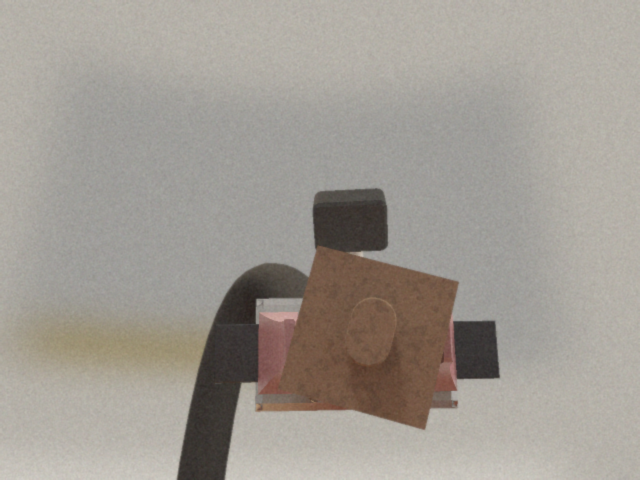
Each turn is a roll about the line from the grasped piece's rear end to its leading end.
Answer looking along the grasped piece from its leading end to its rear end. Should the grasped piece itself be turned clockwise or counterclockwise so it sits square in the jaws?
Counterclockwise
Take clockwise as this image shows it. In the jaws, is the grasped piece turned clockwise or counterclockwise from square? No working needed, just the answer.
Clockwise
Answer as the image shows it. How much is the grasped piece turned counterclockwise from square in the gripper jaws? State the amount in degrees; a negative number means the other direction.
-16
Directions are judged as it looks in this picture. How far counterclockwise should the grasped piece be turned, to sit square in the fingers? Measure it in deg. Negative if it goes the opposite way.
+16
